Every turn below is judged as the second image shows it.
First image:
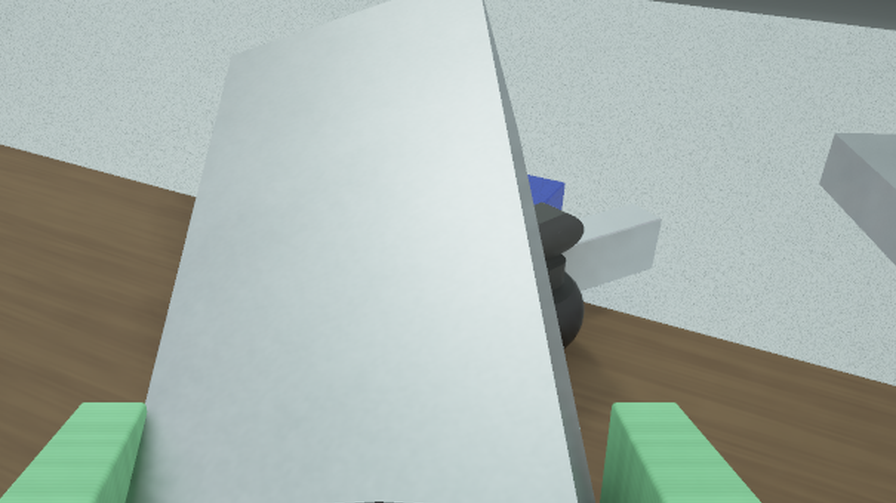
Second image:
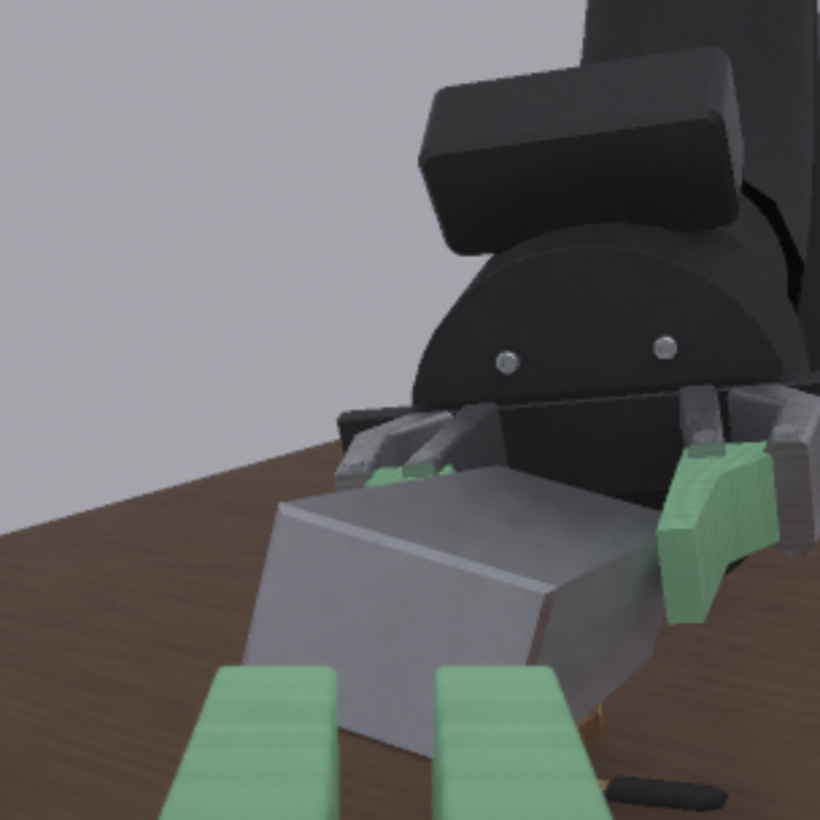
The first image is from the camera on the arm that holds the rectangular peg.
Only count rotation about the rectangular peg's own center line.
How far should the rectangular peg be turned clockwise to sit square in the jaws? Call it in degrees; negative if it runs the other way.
-19.1

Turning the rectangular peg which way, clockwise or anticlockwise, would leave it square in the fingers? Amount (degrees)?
19.1 deg anticlockwise
